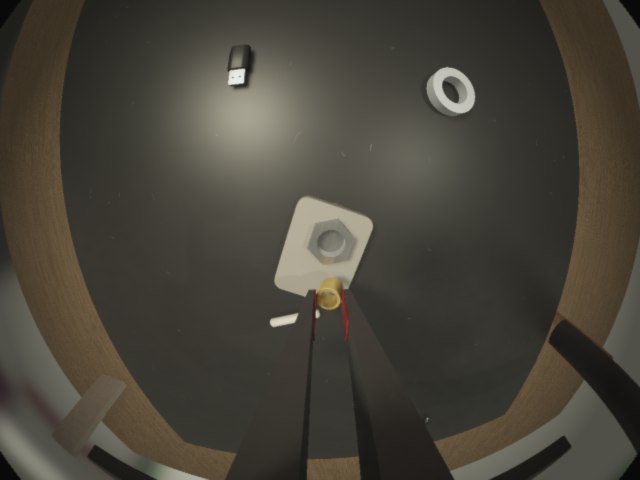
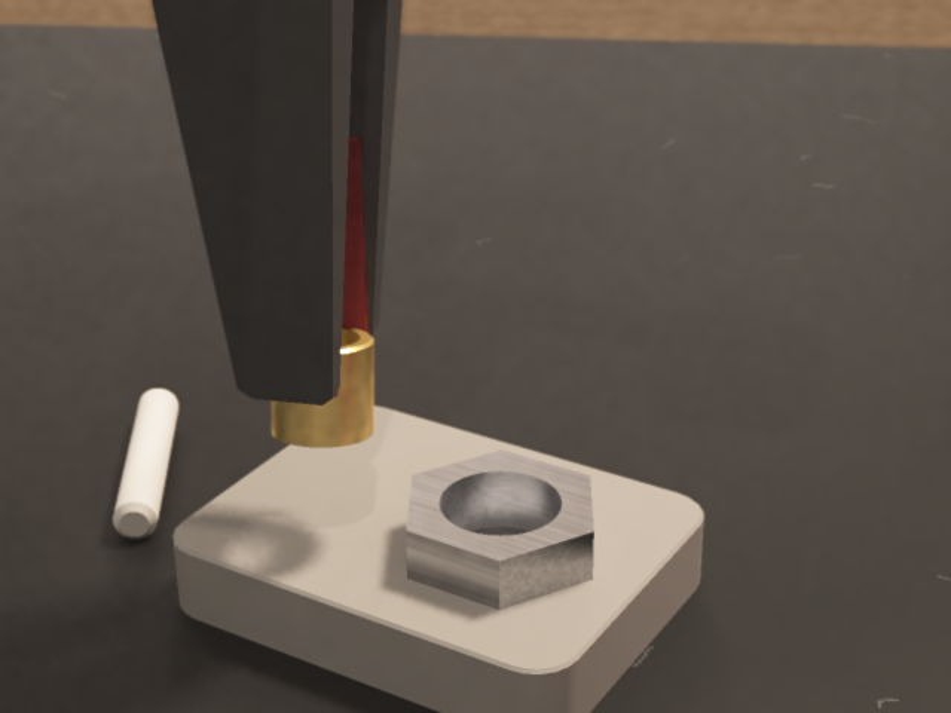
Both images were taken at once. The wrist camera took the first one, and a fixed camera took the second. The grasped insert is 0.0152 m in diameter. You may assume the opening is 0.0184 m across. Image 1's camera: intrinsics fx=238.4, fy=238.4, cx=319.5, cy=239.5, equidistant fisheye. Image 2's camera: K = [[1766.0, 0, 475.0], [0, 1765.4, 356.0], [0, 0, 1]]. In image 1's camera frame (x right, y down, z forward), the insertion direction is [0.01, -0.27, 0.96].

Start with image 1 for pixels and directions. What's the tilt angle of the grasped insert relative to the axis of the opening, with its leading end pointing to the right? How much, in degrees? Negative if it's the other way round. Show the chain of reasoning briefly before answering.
Leading end at (332, 288)
10 mm back along its center line: (329, 295)
If it were straight, that would be at (332, 295)
The difference has a component of 3.2 px to the left
At about 1.65 px/mm, that's 3.2 / 1.65 = 1.9 mm
Its back end leans asin(1.9 / 10) = 11° that way, so its leading end points to the right
Final answer: +11
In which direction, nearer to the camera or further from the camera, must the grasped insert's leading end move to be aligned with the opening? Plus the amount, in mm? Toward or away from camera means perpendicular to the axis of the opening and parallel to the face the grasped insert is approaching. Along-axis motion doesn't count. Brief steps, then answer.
Image 1: leading end at (332, 288), opening at (331, 243)
Image 2: leading end at (322, 431), opening at (500, 502)
Let g be the gap along the axis, d the offset away from image 1's camera, and s the offset to the right in image 1
s ≈ -2.1 mm
In image 1 it looks 28.5 mm out along the axis: 0.29 g + 0.96 d + 0.02 s = 28.5
In image 2 it looks 10.6 mm out along the axis: 0.85 g + 0.06 d - 0.52 s = 10.6
Solving: g = 9.3 mm, d = 26.9 mm
Final answer: nearer, 26.9 mm
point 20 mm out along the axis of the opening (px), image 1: (332, 253)
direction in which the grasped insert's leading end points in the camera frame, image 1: [0.20, -0.28, 0.94]
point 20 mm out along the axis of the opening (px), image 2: (500, 383)
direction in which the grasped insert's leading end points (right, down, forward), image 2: [-0.02, 0.96, 0.27]
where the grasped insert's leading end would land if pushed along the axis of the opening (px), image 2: (325, 485)
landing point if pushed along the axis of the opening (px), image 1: (331, 281)
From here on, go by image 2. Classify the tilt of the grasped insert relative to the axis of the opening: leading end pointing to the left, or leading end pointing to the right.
left
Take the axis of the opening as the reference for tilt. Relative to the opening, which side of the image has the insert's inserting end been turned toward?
Left
